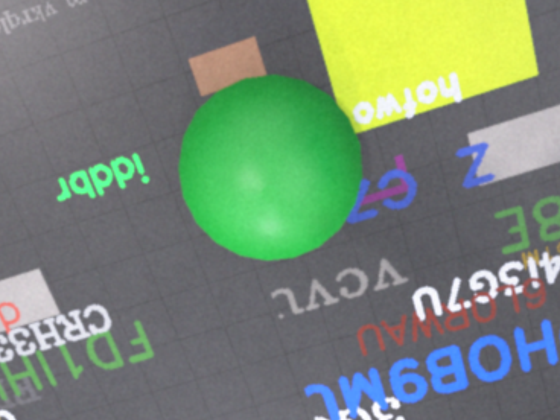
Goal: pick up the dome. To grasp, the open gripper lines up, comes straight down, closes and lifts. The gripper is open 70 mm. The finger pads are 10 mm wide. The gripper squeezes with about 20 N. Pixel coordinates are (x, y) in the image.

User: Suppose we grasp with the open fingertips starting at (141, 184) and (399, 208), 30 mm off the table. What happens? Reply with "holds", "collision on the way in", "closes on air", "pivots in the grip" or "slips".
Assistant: closes on air
